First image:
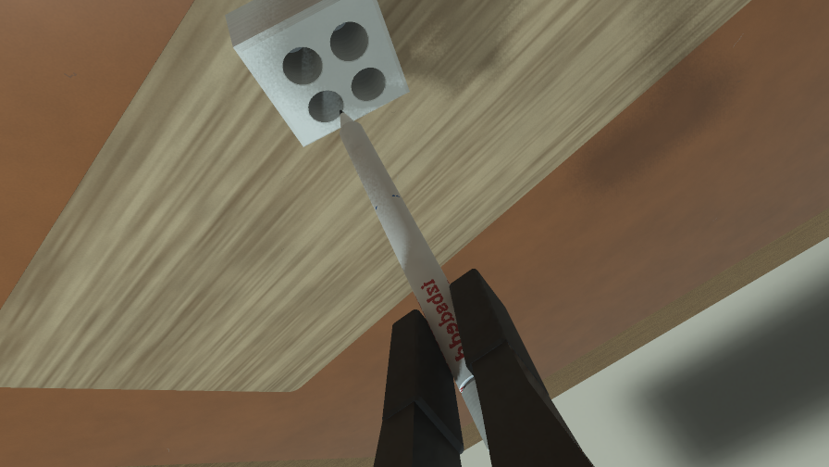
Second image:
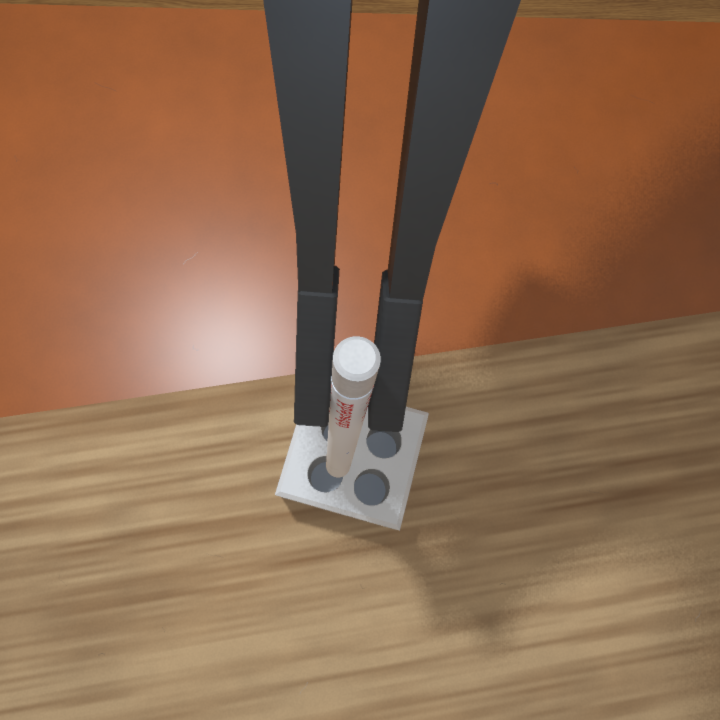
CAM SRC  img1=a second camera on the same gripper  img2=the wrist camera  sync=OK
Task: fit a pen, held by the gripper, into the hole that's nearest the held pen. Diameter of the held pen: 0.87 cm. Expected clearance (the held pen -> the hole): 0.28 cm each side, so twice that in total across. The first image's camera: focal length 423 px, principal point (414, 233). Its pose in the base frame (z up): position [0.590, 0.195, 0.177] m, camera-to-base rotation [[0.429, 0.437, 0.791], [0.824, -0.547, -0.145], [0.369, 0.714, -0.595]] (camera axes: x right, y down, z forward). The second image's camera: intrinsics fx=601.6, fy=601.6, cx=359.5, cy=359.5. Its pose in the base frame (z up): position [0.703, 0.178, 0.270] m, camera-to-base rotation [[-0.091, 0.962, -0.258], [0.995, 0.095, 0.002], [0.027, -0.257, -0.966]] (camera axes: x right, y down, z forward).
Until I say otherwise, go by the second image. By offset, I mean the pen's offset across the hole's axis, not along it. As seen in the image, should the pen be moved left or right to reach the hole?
Left
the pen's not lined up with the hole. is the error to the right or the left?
to the right
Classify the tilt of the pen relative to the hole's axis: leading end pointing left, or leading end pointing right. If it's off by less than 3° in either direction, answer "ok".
ok
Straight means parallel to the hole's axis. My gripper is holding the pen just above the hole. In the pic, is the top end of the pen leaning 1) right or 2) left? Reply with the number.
1
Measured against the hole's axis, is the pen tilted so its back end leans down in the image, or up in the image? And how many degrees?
up, 5°
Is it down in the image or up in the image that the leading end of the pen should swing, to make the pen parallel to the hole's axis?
up
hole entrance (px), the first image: (326, 107)
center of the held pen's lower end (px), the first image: (340, 110)
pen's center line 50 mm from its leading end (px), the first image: (379, 186)
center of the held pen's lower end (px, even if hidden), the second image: (336, 472)
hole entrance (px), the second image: (325, 473)
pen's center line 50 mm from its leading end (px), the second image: (341, 446)
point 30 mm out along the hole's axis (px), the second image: (323, 467)
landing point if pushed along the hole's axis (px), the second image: (337, 474)
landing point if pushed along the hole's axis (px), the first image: (335, 99)
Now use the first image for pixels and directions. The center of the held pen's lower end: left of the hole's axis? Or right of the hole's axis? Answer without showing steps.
right
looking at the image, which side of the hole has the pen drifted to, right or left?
right
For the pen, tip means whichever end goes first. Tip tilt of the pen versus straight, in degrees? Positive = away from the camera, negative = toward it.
+5°
